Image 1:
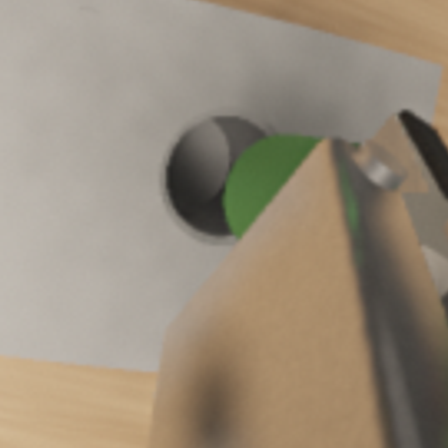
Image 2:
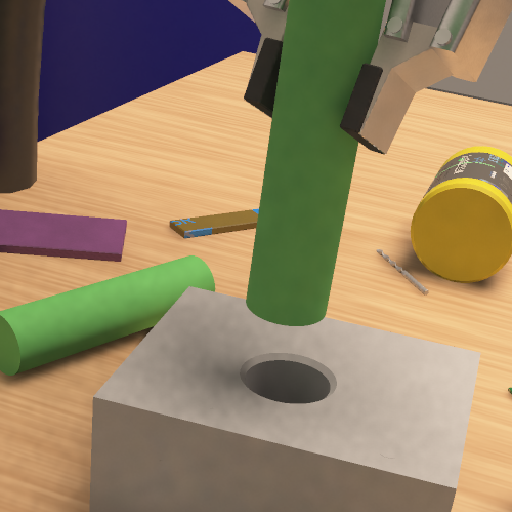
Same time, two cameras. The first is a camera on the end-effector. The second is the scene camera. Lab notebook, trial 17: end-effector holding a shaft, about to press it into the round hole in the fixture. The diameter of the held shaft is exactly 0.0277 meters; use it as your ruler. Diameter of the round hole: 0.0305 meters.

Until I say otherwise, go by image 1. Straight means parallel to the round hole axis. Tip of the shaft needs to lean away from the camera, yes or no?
No
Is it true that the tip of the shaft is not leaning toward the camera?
Yes
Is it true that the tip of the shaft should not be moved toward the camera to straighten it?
No
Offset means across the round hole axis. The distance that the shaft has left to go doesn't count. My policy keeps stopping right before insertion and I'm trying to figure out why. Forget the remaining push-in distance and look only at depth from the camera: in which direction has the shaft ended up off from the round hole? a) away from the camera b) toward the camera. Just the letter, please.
a
